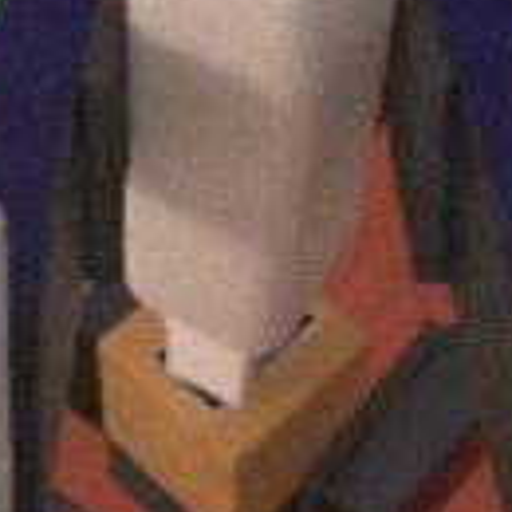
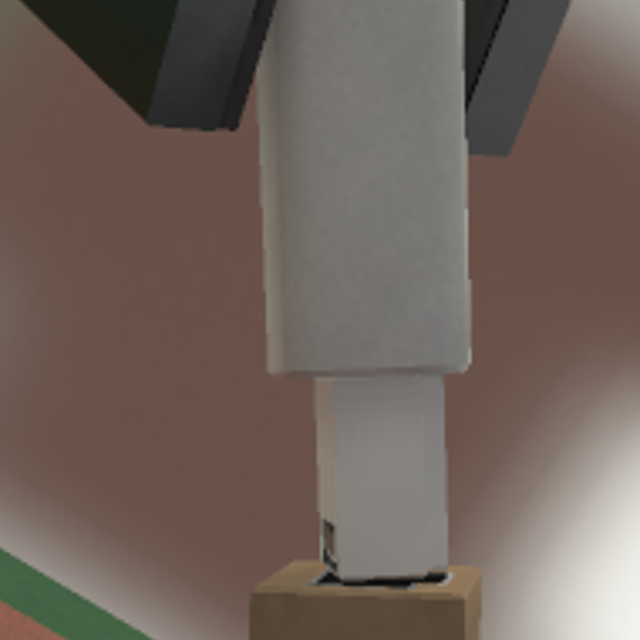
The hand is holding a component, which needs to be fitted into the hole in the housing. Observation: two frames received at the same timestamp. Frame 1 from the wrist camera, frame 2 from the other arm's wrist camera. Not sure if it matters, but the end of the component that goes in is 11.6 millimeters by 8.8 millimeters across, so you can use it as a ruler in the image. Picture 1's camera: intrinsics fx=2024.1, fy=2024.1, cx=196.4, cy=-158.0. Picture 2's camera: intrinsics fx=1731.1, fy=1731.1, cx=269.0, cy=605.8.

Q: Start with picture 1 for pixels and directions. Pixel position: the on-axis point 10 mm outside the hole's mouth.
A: (236, 273)
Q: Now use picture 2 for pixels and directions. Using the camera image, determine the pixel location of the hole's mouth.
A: (371, 576)
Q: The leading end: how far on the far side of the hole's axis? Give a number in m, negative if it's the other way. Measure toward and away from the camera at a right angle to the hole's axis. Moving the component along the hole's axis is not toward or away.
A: 0.000
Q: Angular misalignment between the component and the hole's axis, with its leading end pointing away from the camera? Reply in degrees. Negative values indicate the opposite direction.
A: -1
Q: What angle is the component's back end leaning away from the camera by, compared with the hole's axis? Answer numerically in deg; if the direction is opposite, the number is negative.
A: 1
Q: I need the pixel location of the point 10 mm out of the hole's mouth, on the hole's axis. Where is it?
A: (374, 446)
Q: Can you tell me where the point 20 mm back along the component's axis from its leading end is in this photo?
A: (363, 309)
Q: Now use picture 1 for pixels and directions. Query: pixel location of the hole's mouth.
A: (235, 337)
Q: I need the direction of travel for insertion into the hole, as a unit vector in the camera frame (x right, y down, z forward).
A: [0.01, 0.69, 0.73]
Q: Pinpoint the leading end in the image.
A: (235, 333)
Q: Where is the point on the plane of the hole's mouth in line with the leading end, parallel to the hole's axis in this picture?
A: (235, 336)
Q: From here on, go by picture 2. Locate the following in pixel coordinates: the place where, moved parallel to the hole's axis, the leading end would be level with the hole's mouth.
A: (372, 576)
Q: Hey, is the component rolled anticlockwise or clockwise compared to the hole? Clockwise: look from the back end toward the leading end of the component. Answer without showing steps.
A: anticlockwise
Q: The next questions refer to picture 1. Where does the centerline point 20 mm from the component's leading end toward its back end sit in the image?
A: (247, 208)
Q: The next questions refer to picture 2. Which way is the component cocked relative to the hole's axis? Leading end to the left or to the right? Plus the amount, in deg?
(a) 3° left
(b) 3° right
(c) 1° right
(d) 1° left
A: b
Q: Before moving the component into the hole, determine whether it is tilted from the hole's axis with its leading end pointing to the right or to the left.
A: right
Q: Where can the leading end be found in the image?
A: (372, 570)
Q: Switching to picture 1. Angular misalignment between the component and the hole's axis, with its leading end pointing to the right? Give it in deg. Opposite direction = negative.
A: -2
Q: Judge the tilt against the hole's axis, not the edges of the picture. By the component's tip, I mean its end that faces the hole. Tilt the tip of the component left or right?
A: Right
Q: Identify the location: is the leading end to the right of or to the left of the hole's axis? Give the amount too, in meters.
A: 0.000 m
